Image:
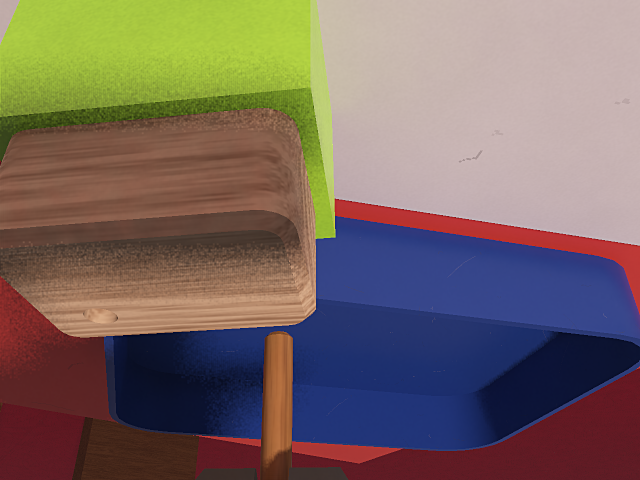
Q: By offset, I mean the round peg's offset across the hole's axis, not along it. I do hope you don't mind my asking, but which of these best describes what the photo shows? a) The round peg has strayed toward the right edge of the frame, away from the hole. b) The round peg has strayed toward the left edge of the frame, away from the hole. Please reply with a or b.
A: a

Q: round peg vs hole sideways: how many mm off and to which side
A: 28.6 mm, right

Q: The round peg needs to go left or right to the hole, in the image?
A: Left

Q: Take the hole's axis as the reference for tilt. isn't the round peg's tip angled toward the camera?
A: yes

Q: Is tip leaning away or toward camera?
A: toward

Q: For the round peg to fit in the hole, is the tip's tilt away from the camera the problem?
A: No
